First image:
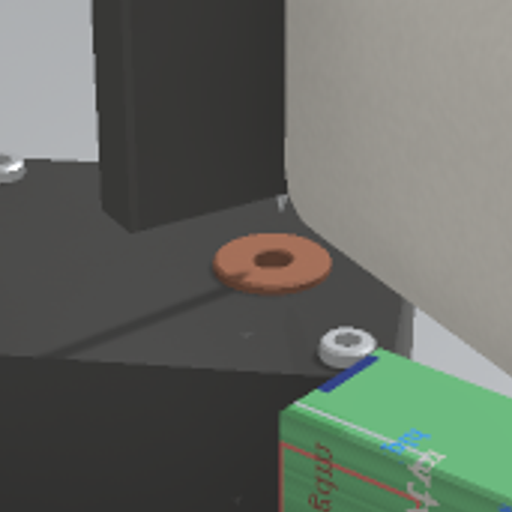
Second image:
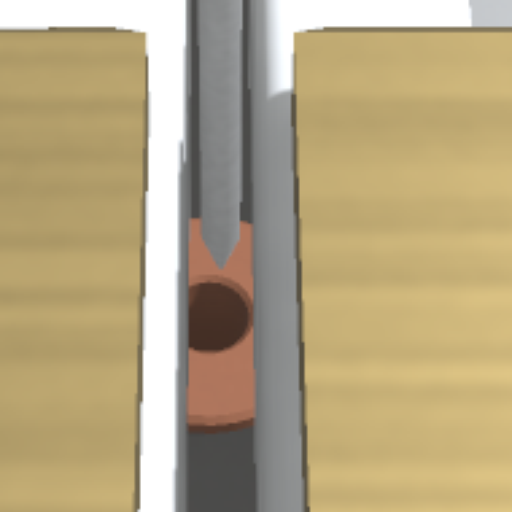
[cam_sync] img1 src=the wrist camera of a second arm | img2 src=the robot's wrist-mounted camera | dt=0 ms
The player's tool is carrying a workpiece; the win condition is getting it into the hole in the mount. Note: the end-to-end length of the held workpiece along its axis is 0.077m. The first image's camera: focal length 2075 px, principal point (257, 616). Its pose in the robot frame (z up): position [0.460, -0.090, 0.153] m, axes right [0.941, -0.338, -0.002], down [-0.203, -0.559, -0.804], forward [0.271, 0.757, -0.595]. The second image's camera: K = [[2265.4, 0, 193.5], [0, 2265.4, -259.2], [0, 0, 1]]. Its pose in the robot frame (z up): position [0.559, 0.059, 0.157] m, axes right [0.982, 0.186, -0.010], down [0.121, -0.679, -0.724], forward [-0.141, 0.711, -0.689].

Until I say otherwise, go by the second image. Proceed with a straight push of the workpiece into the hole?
Not yet. Move the workpiece 1 mm away from the camera. Then push it straight in.
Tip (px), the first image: (281, 210)
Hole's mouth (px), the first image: (272, 258)
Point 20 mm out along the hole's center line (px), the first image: (272, 110)
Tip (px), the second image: (220, 266)
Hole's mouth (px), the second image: (208, 313)
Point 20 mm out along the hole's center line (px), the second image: (206, 122)
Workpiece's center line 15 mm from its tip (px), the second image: (220, 117)
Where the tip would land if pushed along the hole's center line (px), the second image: (220, 328)
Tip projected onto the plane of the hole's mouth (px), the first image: (281, 260)
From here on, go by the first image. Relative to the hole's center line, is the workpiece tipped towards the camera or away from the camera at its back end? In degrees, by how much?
Hard to tell from this view: somewhere between 13 degrees towards and 18 degrees away. A closer look or another angle would help.
